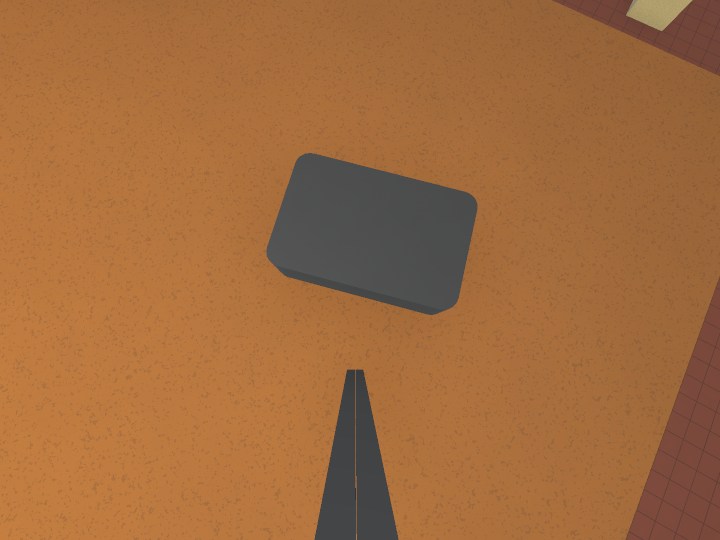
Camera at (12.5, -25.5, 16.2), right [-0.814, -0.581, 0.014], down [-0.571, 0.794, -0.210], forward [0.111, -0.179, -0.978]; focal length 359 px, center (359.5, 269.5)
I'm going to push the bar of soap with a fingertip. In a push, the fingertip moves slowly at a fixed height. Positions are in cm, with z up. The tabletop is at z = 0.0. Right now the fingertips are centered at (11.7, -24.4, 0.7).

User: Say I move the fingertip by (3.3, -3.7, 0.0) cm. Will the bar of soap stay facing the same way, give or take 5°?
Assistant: No

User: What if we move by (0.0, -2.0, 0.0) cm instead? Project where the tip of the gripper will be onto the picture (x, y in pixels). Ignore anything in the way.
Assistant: (382, 341)

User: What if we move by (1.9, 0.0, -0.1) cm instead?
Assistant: (319, 353)

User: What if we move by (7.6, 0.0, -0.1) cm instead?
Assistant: (214, 276)

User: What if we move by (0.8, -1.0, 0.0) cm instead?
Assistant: (353, 349)

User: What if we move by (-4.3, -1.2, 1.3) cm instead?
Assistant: (468, 425)

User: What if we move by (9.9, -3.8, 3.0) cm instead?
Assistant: (202, 147)
